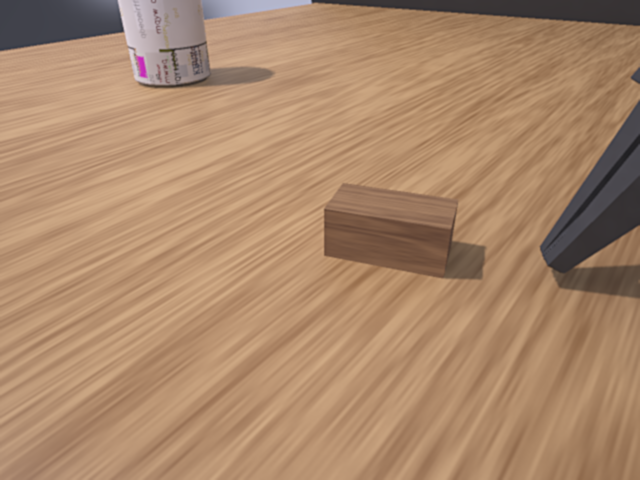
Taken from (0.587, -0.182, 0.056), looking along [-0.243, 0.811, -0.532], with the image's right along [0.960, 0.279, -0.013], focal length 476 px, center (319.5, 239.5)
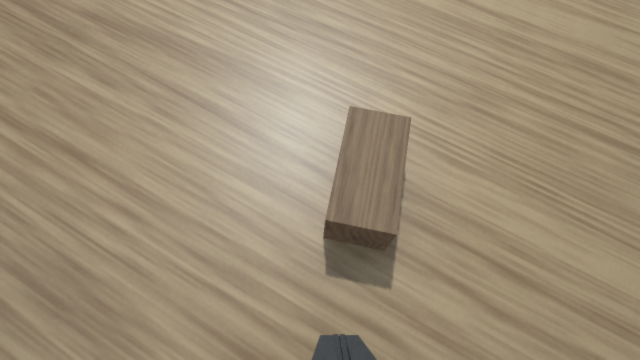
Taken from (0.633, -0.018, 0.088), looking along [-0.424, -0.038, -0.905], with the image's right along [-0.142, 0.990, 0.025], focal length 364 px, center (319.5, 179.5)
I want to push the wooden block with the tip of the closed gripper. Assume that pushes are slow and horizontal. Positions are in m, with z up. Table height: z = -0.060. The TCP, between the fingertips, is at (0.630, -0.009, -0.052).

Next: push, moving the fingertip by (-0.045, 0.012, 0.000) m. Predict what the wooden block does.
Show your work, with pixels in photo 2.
The push goes from (338, 344) to (381, 225).
In photo 2, it goes mostly up.
The center of mass is at (366, 177). Projected to the push's height, it's at (365, 181).
The push's line passes right of the center of mass.
Pushing up, right of the center of mass, turns it counterclockwise.
Answer: It slides, and turns counterclockwise by about 15° (seen from above).

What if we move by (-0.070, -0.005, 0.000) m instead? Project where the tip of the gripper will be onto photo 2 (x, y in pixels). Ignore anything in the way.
(346, 164)

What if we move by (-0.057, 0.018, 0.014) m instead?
(406, 185)
